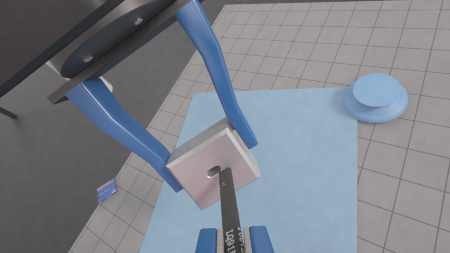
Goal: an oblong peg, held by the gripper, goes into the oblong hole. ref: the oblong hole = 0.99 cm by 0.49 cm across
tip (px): [225, 171]
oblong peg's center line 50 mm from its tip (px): [231, 232]
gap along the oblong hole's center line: 0.3 mm
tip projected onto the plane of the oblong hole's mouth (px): [225, 171]
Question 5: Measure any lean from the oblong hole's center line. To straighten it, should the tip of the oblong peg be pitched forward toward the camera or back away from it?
The tip should be pitched back away from the camera.
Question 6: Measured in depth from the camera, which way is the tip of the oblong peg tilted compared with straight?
Toward the camera
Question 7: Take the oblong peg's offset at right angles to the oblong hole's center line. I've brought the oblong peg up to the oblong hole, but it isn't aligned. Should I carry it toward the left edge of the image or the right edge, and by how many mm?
The left edge, 6.9 mm
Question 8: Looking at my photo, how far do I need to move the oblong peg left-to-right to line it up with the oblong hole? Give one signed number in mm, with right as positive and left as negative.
-6.9 mm
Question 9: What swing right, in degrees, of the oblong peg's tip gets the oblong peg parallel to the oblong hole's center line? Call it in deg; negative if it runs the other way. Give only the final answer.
3
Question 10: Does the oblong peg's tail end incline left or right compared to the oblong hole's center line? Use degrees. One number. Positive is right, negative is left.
3
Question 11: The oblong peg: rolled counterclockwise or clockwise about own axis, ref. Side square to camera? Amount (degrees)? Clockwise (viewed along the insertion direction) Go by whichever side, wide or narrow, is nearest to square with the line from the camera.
counterclockwise, 25°
